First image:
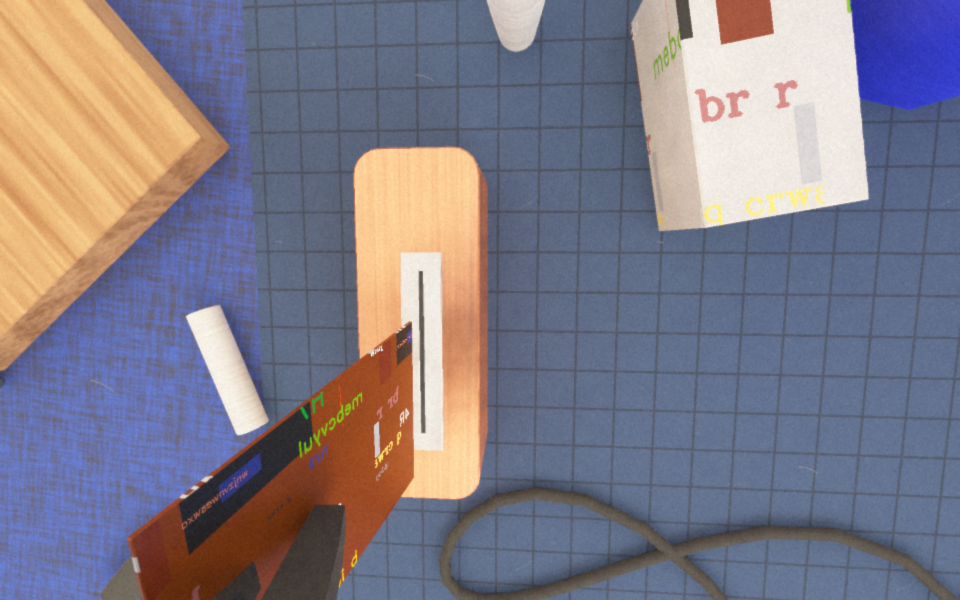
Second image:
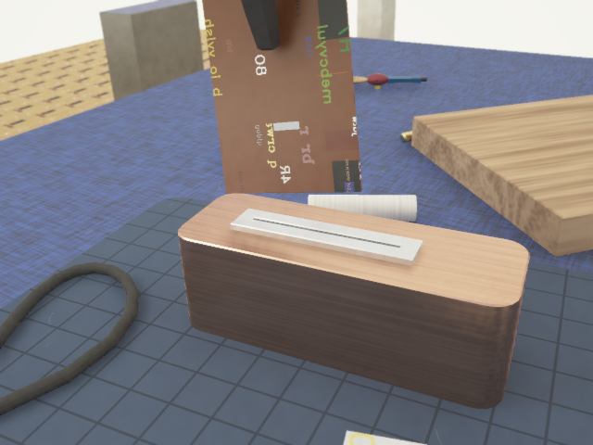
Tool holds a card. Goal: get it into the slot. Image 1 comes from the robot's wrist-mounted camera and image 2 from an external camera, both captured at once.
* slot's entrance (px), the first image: (421, 354)
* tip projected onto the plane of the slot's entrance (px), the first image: (420, 391)
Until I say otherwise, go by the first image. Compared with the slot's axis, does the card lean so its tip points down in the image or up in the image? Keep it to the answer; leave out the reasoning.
up
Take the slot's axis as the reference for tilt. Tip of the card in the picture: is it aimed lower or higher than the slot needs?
higher
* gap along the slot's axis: 12.3 mm
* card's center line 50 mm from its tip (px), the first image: (312, 515)
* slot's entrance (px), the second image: (323, 231)
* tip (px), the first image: (412, 403)
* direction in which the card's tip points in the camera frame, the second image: [0.10, 0.97, 0.20]
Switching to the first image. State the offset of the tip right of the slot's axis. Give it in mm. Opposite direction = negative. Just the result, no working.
-0.7
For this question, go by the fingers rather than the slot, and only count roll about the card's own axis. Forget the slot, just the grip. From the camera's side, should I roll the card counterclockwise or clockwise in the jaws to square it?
counterclockwise
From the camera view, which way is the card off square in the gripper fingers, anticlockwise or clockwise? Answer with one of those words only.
clockwise
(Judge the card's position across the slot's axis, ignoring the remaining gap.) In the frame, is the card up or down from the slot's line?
It's down from the line in the frame.
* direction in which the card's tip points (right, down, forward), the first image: [0.30, -0.29, 0.91]
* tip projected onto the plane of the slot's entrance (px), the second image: (291, 224)
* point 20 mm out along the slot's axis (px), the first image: (407, 369)
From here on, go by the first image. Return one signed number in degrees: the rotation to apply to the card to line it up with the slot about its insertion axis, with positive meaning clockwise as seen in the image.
-4
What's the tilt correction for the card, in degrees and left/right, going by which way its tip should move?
13° left
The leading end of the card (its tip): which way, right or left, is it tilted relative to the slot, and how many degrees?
Right, 13°
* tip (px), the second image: (289, 192)
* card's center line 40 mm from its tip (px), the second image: (277, 73)
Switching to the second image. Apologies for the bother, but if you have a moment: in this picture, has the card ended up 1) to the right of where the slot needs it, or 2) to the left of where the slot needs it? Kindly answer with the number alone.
2
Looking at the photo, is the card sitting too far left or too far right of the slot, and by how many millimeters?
Too far left, 11.2 mm
